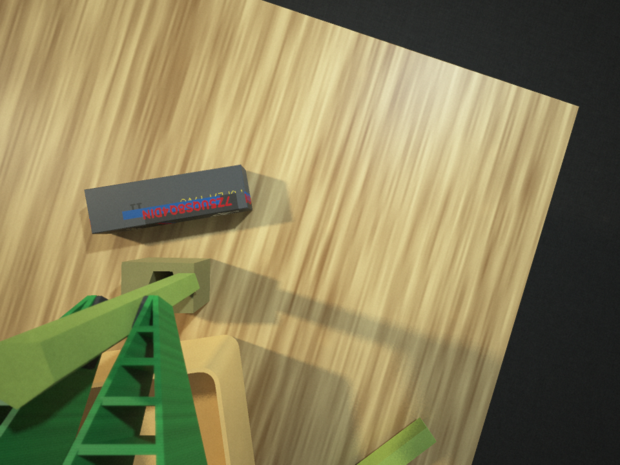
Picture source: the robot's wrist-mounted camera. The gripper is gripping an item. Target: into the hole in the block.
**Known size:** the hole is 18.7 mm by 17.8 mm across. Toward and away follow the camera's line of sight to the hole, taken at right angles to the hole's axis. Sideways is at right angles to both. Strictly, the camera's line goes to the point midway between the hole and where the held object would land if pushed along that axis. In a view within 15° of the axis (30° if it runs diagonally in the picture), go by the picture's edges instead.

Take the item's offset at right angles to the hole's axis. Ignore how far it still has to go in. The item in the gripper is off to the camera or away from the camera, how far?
To the camera, 14 mm.
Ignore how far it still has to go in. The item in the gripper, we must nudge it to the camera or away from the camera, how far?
Away from the camera, 14 mm.
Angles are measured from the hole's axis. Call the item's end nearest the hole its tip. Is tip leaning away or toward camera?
away
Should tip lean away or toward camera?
toward
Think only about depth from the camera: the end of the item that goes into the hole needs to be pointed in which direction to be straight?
Toward the camera
